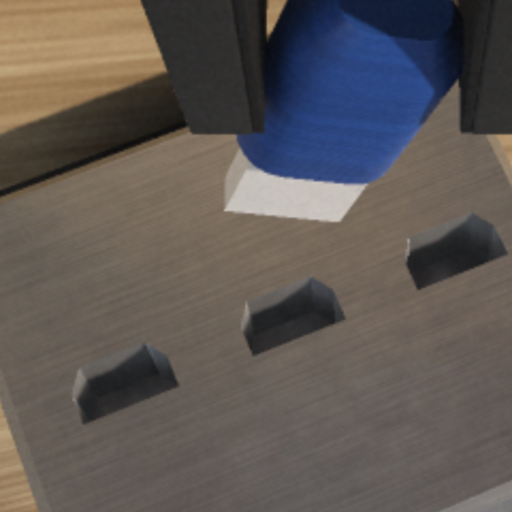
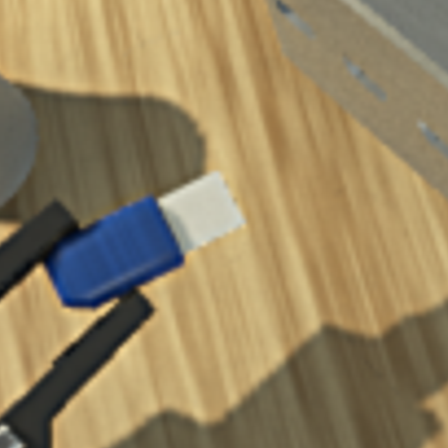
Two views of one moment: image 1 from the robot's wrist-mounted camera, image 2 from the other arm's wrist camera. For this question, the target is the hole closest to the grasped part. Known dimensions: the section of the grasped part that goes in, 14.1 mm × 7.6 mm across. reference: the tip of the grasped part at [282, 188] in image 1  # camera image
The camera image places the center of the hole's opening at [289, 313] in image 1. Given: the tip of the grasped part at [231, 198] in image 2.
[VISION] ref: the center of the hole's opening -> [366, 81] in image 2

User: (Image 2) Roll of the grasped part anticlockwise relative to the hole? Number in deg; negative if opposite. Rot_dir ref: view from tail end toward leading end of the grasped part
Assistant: -23

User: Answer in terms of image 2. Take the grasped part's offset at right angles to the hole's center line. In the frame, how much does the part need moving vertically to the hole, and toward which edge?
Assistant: 1.1 mm, toward the bottom edge

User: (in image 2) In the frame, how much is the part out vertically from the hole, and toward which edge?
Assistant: 1.1 mm, toward the top edge

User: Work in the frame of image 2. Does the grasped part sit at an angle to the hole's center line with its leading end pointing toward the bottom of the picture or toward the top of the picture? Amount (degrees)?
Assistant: 16 degrees down

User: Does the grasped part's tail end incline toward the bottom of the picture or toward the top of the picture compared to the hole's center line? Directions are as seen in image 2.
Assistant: Up

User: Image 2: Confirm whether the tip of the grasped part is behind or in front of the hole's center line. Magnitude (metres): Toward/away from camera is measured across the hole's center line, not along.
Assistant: 0.0016 m behind

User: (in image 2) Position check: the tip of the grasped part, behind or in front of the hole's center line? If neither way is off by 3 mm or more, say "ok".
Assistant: ok
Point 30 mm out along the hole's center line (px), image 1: [278, 240]
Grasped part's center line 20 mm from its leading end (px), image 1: [323, 121]
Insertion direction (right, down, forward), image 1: [0.00, 0.34, 0.94]
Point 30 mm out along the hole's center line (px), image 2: [276, 162]
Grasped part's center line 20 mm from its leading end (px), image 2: [156, 235]
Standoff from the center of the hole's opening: 0.0437 m
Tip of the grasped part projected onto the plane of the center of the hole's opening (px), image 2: [362, 79]
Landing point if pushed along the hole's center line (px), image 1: [297, 303]

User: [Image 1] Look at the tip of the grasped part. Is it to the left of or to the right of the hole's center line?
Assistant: Right

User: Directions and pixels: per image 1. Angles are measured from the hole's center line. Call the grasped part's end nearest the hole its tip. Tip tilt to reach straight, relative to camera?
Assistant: 3° toward the camera.
